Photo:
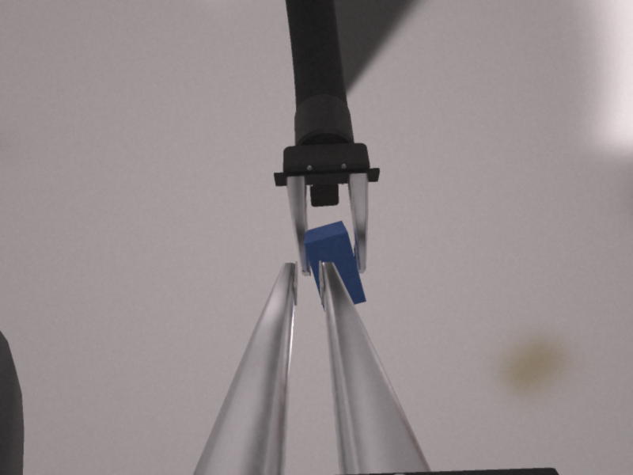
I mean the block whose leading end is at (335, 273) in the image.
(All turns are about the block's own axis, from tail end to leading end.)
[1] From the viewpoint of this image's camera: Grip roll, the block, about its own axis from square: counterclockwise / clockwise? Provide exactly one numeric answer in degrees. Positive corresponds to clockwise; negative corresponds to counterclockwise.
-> -13
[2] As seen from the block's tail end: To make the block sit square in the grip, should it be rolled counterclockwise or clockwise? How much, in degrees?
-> Counterclockwise, 13 degrees
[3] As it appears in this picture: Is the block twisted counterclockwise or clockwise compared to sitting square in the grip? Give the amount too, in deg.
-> Counterclockwise, 13 degrees
